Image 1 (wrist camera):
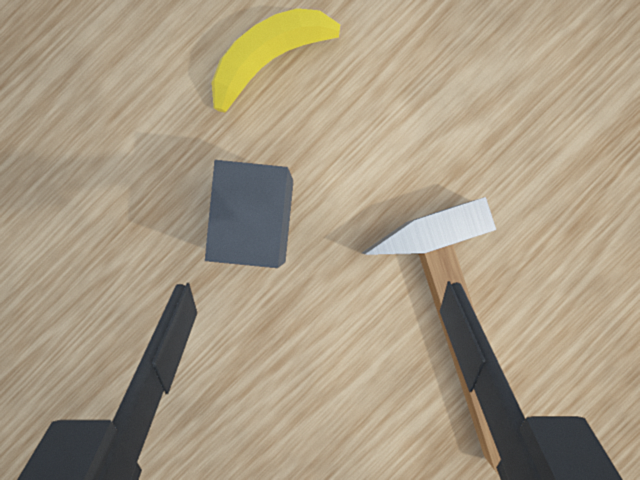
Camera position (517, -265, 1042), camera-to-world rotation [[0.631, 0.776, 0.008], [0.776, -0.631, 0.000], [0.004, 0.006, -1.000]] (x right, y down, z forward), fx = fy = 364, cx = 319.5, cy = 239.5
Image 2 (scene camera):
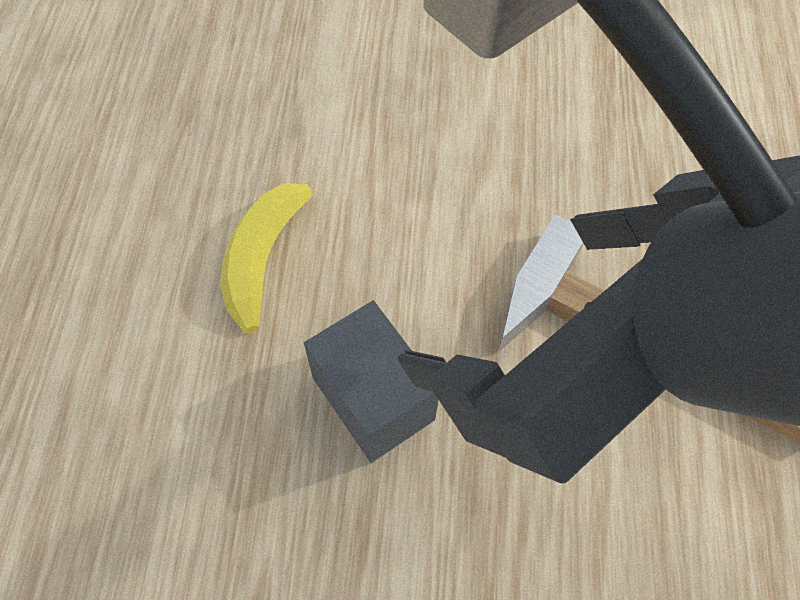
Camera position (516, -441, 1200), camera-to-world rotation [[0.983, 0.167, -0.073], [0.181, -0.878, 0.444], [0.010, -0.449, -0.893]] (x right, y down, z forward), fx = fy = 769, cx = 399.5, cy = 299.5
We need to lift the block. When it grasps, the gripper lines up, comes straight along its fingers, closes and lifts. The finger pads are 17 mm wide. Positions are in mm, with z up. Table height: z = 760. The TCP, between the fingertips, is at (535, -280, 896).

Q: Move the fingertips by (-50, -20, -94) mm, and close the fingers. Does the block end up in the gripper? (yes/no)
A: yes
